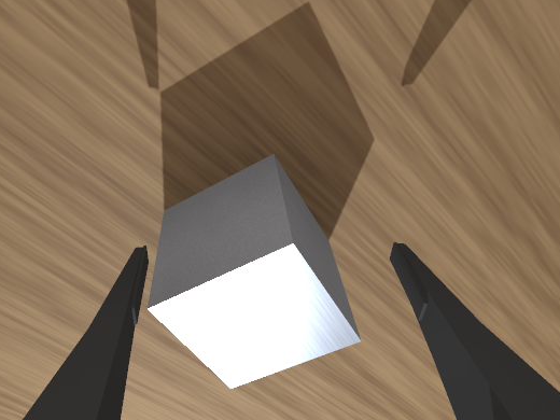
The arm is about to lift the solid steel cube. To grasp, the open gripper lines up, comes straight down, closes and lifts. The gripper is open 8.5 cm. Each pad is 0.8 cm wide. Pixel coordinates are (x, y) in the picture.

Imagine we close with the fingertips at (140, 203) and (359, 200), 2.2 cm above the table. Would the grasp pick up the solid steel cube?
No.
